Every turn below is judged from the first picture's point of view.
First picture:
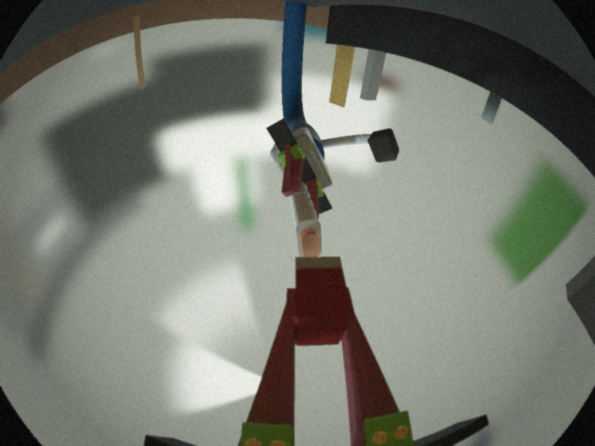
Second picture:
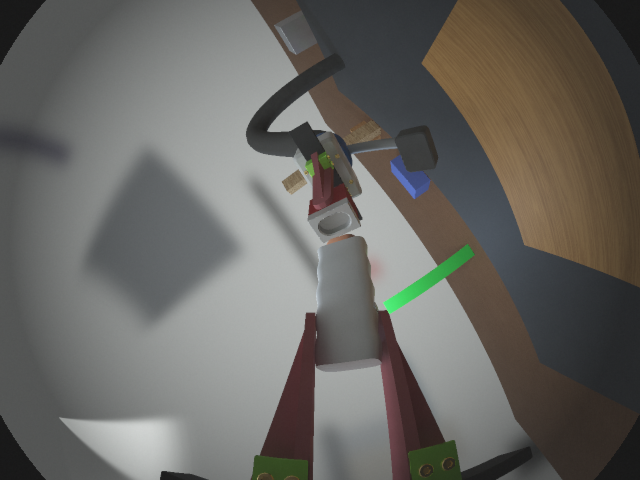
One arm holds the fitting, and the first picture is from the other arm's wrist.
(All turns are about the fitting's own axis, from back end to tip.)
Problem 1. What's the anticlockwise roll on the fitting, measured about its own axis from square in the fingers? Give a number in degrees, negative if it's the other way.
-23
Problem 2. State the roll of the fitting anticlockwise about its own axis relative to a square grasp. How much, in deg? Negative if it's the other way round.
-23
